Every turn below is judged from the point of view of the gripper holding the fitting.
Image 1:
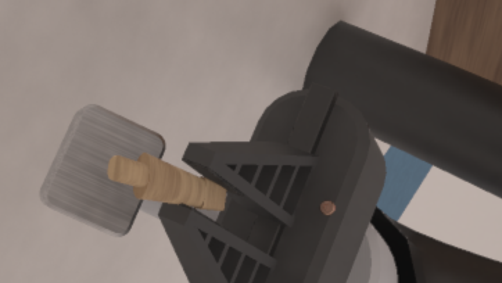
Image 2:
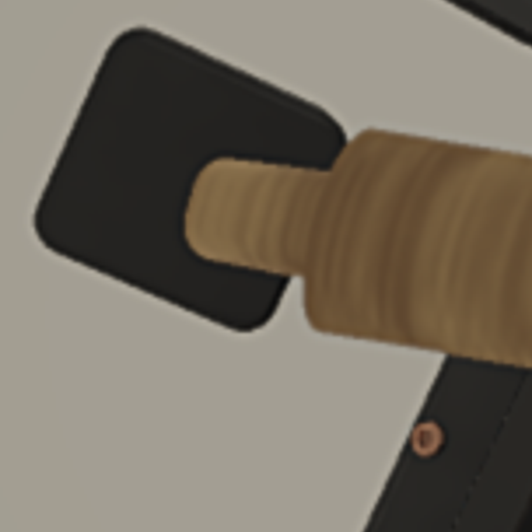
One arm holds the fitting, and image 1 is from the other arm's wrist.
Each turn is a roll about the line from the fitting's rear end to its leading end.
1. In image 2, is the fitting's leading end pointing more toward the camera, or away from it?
away
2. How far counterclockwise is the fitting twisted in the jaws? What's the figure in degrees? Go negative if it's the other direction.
-14
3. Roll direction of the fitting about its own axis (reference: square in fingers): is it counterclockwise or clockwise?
clockwise
